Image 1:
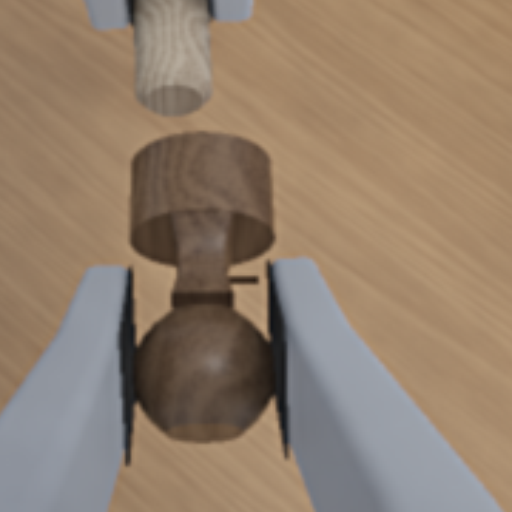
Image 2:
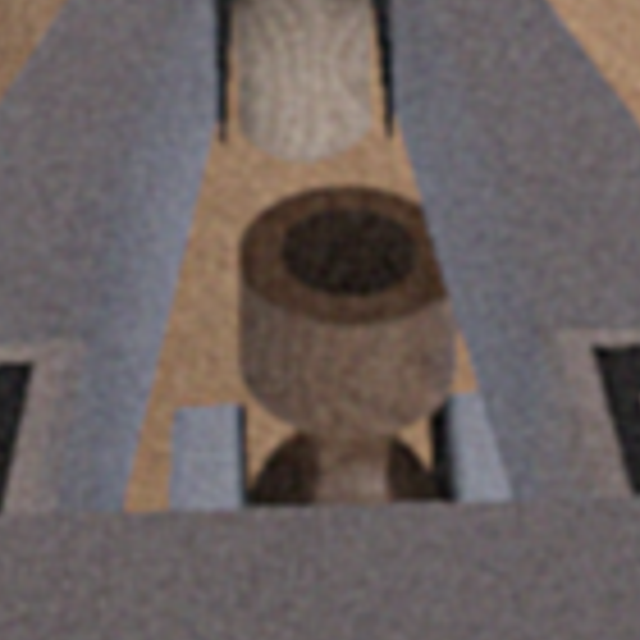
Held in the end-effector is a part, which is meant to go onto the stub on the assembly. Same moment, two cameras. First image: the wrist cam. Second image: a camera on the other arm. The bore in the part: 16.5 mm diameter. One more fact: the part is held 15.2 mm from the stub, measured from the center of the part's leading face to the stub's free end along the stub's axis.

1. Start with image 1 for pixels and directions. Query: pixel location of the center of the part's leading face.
[201, 165]
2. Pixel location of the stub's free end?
[173, 101]
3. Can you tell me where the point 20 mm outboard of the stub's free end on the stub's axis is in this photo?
[176, 190]
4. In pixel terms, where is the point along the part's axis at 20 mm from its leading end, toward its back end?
[202, 264]
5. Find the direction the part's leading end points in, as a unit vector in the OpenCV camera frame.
[-0.02, -0.87, 0.49]
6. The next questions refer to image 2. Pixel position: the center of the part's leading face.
[349, 250]
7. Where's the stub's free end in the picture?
[305, 135]
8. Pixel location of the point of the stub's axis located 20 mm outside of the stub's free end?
[309, 284]
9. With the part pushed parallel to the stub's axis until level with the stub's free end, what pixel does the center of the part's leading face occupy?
[346, 136]
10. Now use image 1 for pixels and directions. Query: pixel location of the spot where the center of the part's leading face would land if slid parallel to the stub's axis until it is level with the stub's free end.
[198, 98]
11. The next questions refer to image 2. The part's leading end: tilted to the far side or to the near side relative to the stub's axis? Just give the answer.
Near side
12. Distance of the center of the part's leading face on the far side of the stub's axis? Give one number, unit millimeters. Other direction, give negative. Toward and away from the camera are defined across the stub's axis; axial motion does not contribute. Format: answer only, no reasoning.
-0.4
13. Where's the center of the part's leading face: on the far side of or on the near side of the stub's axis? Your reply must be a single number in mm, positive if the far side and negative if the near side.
-0.4
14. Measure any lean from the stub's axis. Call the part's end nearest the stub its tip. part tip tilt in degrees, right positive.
2
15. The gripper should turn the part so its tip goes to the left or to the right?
So the tip goes to the left.
